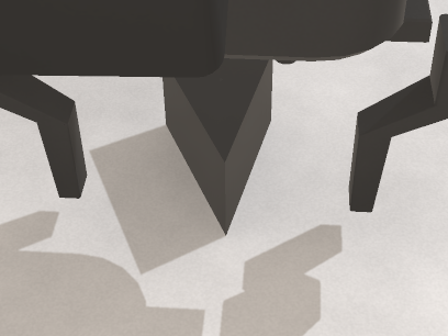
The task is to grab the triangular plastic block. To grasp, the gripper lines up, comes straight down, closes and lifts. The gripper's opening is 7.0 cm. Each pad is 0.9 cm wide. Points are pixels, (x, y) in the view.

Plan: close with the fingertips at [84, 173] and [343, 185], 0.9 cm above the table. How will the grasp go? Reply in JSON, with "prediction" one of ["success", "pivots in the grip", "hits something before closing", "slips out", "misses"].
{"prediction": "success"}
